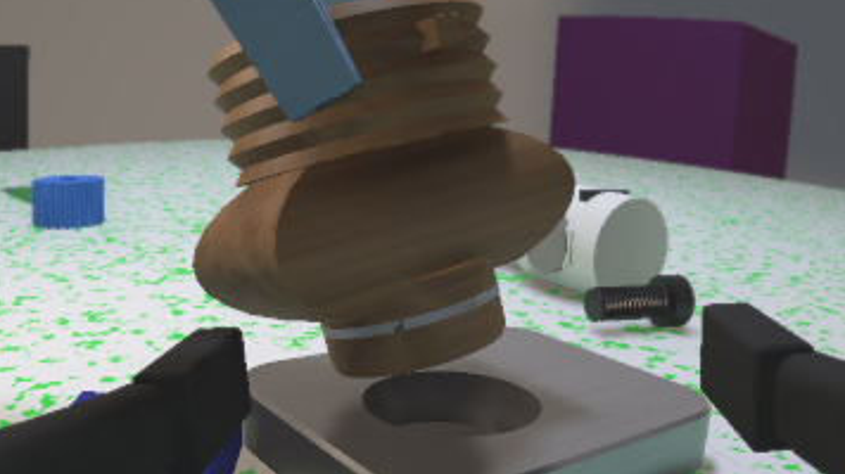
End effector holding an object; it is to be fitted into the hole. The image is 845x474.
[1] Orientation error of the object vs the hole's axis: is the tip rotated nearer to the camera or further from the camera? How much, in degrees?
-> nearer, 4°

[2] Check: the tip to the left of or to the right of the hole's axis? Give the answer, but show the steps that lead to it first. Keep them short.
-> Tip at x=420, y=348, hole at x=452, y=400
Gap along the axis ≈ 8.6 mm
Pushed straight in, it lands at x=417, y=396
Its miss has a component of 34.4 px to the left
Scale that way ≈ 5.9 px/mm
Offset = 34.4 / 5.9 = 5.8 mm
Final answer: left

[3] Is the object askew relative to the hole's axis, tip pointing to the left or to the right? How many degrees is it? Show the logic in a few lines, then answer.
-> Tip at x=420, y=348
50 mm back along its center line: x=348, y=54
If it were straight, that would be at x=437, y=44
The difference has a component of 90.0 px to the left
At about 6.26 px/mm, that's 90.0 / 6.26 = 14.4 mm
Its top leans asin(14.4 / 50) = 17° that way, so its tip points to the right
Final answer: right, 17°

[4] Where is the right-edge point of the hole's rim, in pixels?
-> x=541, y=405

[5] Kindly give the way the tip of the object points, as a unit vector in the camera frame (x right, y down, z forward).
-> [0.23, 0.95, 0.19]

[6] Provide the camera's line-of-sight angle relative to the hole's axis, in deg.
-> 69°

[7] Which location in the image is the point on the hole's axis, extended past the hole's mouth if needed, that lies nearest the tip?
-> x=455, y=352
